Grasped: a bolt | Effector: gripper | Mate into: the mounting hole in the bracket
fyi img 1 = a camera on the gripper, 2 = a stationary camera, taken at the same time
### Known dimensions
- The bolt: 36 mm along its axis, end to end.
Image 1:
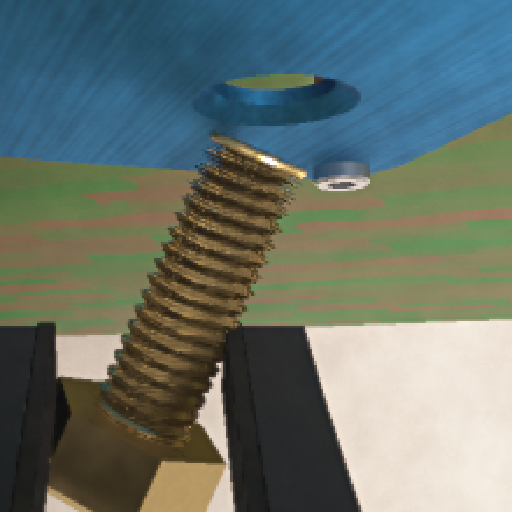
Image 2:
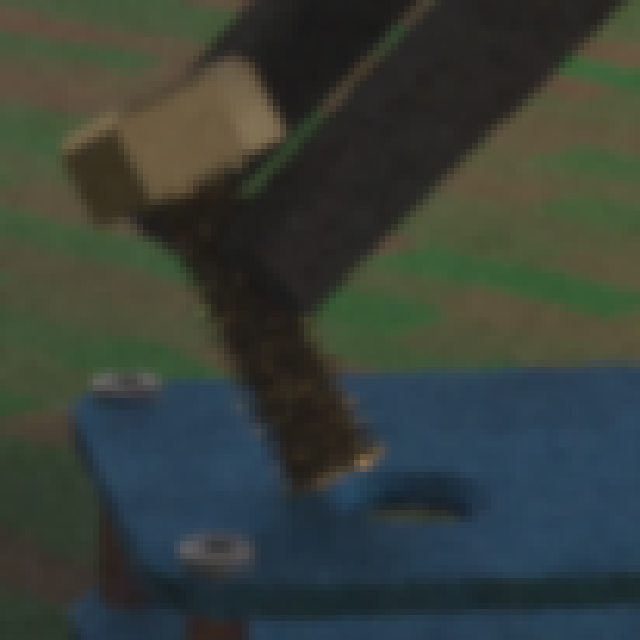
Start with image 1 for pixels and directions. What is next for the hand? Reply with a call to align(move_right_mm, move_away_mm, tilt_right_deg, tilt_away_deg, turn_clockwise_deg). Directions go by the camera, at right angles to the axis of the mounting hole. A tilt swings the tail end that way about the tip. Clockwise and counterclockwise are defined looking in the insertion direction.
align(1.6, -6.8, 25, -17, 0)
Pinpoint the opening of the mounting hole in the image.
(275, 102)
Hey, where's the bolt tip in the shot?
(259, 150)
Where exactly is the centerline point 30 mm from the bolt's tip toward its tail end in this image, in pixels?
(131, 441)
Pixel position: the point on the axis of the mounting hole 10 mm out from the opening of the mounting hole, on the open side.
(279, 215)
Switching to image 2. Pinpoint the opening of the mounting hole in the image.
(411, 496)
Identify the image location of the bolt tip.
(336, 476)
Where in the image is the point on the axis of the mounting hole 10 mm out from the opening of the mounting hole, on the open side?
(413, 382)
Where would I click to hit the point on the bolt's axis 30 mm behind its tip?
(178, 157)
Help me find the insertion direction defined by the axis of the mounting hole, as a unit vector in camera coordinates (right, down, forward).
[0.00, 0.98, 0.18]
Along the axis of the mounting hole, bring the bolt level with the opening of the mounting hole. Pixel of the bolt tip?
(335, 504)
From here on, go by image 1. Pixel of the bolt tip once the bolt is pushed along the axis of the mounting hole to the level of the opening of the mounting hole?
(258, 124)
